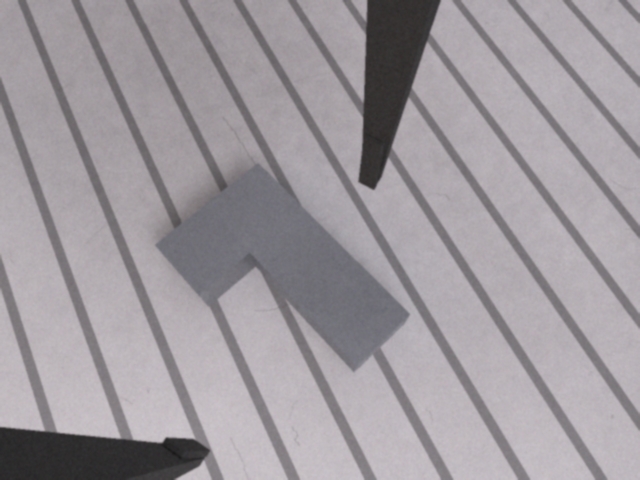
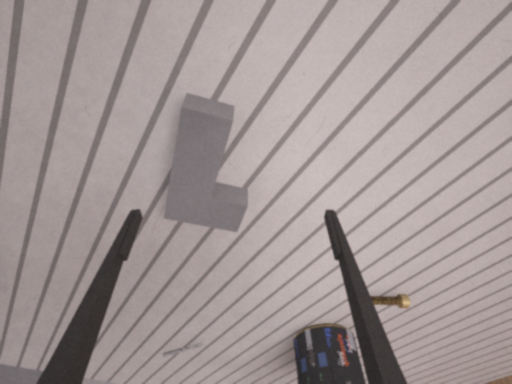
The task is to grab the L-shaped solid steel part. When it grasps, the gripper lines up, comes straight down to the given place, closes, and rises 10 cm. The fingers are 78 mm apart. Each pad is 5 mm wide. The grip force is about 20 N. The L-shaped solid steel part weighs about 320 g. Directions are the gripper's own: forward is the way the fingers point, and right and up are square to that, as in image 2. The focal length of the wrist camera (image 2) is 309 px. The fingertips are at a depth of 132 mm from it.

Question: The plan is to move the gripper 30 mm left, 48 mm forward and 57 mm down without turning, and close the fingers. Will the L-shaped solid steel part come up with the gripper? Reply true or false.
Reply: false

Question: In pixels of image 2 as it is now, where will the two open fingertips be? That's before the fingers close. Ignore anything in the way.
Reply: (134, 222) and (252, 222)

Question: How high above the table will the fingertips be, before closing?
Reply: 10 mm

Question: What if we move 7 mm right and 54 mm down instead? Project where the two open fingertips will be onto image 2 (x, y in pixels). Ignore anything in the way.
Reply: (176, 282) and (320, 282)

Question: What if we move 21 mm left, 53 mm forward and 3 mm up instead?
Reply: (127, 138) and (270, 139)

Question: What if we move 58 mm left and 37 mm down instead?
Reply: (40, 265) and (197, 264)

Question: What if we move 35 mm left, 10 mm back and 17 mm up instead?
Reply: (25, 200) and (241, 201)

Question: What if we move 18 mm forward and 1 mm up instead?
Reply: (151, 183) and (318, 183)

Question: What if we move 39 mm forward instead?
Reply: (161, 159) and (310, 160)
